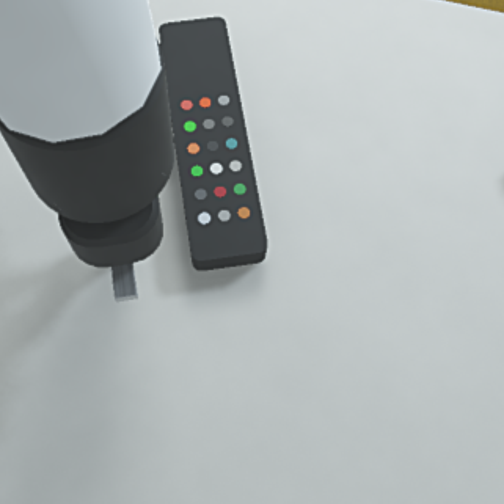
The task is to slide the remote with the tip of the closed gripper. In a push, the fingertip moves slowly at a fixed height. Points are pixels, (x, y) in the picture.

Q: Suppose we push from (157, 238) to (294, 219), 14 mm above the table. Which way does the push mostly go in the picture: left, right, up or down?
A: right

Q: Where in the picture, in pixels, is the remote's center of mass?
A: (209, 137)

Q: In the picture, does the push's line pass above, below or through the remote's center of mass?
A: Below it

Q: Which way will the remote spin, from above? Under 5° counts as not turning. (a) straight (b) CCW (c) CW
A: b
